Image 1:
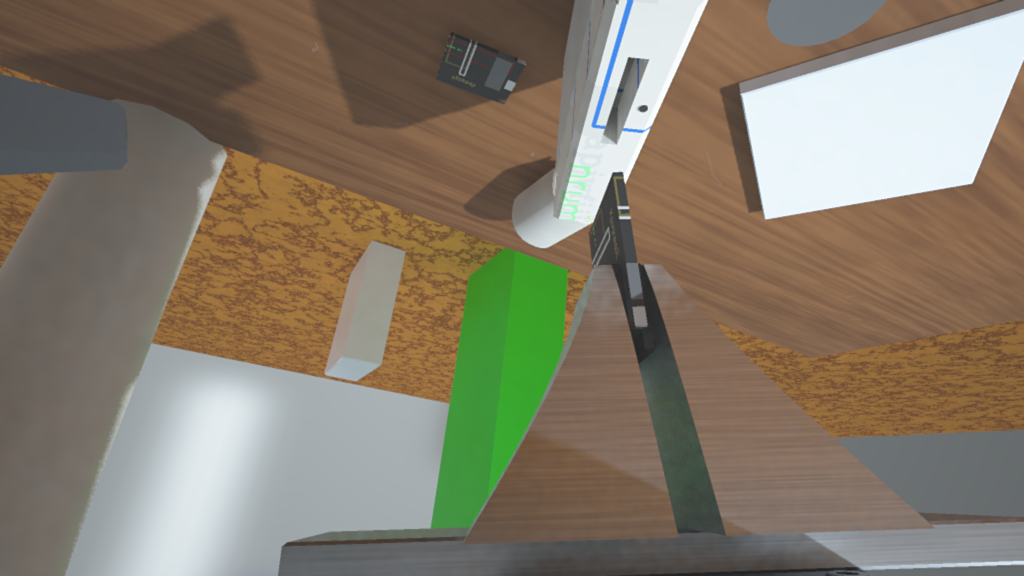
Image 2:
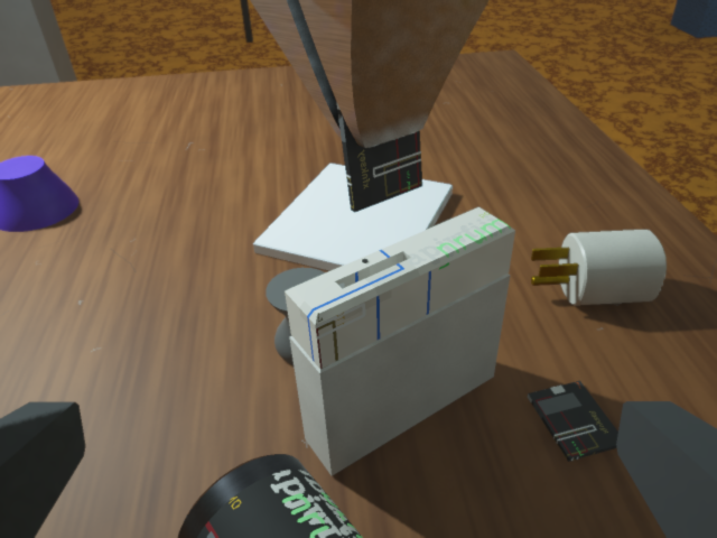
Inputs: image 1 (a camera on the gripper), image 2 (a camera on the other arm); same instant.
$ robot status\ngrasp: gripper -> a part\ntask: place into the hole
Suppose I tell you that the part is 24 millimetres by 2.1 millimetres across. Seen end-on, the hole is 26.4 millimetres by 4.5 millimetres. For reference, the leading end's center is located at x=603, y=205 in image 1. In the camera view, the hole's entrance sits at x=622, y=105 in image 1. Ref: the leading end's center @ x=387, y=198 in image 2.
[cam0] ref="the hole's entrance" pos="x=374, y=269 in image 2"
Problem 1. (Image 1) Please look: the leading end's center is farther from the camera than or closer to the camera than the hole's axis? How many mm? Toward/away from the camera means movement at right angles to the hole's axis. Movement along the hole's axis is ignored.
farther, 2.7 mm
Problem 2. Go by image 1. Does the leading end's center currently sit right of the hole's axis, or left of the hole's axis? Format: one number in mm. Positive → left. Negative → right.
3.5
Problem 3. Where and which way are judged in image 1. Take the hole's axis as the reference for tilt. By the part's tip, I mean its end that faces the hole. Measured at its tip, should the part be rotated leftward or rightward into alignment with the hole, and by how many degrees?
Rightward, 8°
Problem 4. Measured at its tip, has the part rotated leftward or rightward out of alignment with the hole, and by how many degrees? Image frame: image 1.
Leftward, 8°
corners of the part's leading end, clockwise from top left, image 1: x=612, y=171, x=623, y=171, x=597, y=232, x=588, y=232
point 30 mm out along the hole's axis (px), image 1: x=620, y=214
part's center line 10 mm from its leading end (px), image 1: x=609, y=245
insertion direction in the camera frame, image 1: [0.11, -0.91, 0.40]
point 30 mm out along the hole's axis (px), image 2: x=372, y=185
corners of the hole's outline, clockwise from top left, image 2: x=334, y=281, x=403, y=251, x=411, y=257, x=342, y=289
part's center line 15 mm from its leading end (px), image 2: x=383, y=147
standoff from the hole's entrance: 25.7 mm
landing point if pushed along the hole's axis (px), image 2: x=388, y=269
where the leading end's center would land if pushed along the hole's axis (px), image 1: x=606, y=115
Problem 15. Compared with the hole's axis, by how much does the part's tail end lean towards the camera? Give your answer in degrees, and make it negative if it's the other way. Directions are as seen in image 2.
-7
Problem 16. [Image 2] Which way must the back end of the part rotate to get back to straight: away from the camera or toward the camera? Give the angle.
Toward the camera, 7°
